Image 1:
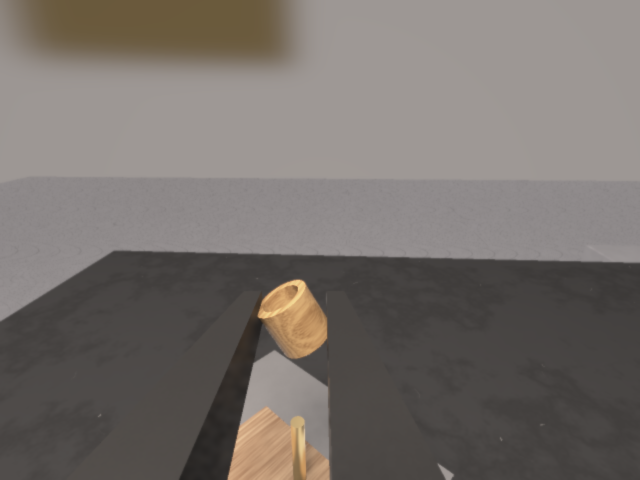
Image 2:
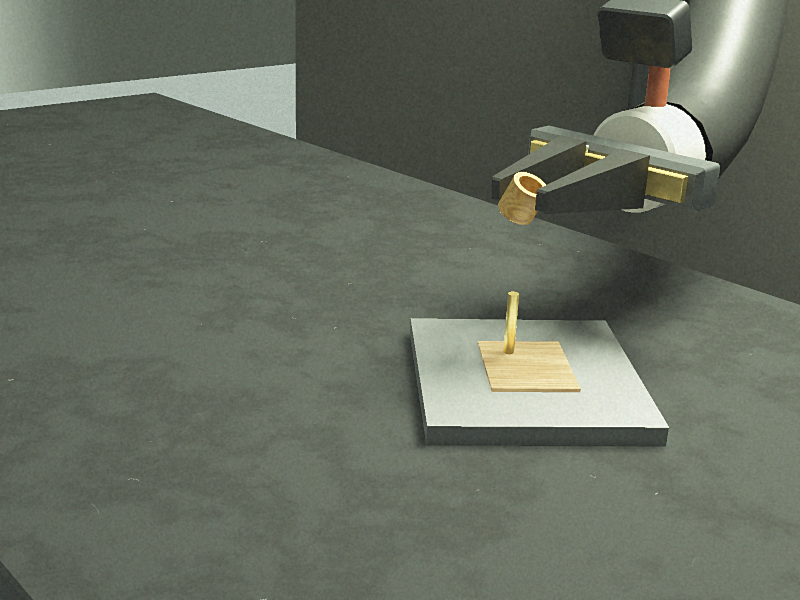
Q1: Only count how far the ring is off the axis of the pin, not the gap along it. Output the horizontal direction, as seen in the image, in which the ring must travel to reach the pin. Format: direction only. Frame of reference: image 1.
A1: left
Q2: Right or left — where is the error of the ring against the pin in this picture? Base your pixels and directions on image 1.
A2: Right
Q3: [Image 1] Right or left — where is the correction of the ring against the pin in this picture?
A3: Left
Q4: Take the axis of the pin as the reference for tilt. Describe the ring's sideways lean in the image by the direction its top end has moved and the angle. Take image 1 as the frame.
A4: Left, 28°
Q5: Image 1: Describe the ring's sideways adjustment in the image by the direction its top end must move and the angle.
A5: Right, 28°
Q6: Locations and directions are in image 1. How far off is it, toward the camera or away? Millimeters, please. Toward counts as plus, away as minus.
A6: +2.8 mm
